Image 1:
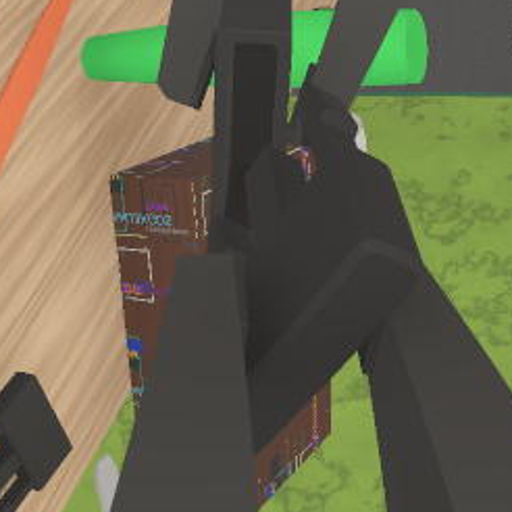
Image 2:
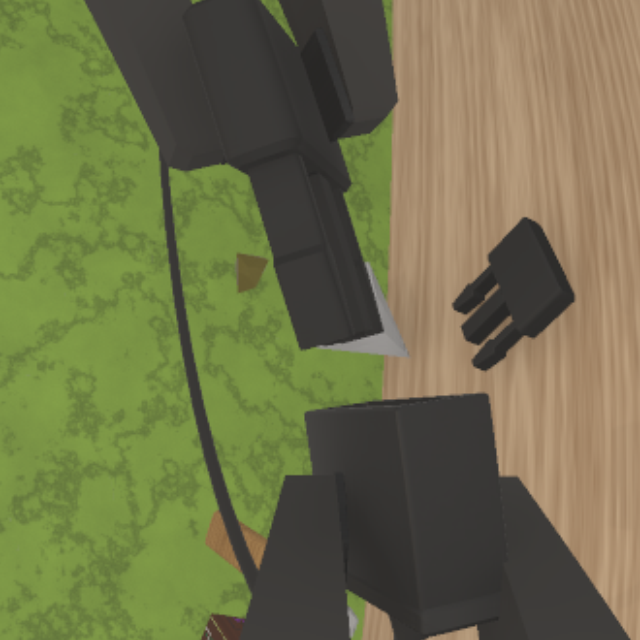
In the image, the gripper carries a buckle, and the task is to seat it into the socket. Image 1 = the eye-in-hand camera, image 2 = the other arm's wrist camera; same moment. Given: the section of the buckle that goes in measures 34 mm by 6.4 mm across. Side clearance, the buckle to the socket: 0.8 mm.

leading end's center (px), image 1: [272, 167]
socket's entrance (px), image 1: [249, 142]
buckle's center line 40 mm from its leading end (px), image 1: [301, 346]
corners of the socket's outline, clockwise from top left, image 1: [228, 41], [279, 44], [266, 232], [221, 229]
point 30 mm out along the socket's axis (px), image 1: [238, 251]
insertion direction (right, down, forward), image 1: [0.21, -0.57, 0.80]
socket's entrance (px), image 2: [383, 403]
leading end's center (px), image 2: [347, 340]
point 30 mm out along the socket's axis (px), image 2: [347, 185]
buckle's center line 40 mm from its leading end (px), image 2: [261, 62]
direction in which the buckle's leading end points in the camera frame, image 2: [0.27, 0.96, 0.05]
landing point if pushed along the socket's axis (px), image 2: [357, 407]
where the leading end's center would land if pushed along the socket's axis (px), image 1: [273, 138]
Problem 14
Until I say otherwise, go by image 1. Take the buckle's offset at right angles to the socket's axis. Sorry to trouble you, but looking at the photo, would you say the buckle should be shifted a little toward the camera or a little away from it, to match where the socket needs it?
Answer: away
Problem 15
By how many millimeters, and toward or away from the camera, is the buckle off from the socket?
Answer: 1.0 mm toward the camera.
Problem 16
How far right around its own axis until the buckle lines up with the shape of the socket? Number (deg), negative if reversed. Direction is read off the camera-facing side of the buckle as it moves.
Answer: -29
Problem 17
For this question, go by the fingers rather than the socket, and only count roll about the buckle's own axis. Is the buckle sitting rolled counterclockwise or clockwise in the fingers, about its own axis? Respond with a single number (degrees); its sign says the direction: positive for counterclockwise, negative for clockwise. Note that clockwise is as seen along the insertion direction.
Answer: -29
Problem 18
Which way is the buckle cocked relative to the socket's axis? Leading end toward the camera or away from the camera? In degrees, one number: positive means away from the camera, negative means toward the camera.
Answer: -1
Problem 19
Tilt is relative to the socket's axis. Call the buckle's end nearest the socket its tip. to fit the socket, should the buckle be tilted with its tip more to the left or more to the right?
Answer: right
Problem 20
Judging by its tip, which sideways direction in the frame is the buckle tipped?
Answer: Left
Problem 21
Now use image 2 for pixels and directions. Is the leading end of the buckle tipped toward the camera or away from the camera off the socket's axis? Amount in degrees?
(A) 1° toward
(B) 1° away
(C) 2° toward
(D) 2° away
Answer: D
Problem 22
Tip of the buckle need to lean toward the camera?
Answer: Yes
